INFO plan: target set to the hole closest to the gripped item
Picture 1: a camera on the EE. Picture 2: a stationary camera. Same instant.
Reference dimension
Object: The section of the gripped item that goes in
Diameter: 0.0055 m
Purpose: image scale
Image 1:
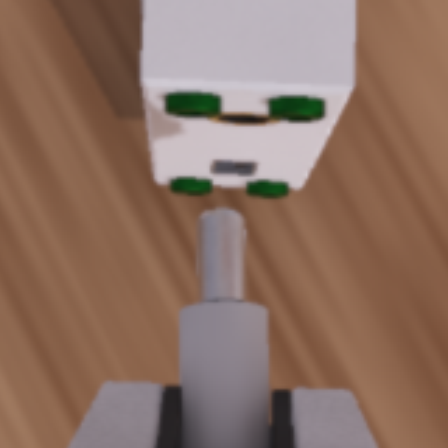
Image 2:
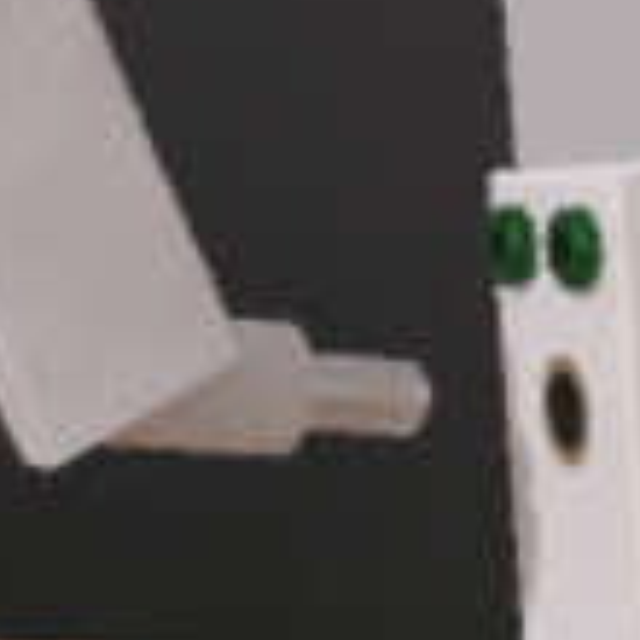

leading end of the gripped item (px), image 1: (220, 213)
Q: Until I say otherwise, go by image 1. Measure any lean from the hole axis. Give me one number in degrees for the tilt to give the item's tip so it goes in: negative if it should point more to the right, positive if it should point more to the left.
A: -3°
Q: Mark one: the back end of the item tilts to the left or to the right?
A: right
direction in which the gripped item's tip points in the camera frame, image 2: [0.90, 0.14, 0.41]
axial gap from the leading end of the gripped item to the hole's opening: 11.1 mm
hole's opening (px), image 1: (243, 118)
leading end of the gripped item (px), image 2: (417, 399)
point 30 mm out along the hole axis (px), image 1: (234, 388)
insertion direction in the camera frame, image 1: [0.04, -0.98, 0.19]
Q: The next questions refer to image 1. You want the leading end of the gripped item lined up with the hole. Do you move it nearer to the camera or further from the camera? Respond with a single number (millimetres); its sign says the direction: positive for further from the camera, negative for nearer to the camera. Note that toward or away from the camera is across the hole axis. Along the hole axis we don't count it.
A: 1.9
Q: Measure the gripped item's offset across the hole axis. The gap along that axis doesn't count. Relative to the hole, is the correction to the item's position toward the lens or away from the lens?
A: Away from the lens
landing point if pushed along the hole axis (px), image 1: (223, 115)
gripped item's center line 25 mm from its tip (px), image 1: (226, 442)
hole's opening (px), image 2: (566, 411)
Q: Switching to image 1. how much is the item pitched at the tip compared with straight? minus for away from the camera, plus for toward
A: -9°
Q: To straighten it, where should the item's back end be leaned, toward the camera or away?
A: It should be leaned away from the camera.
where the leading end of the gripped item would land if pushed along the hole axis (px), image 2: (550, 384)
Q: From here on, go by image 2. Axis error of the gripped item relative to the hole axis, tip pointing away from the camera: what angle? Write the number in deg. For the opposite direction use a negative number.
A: 4
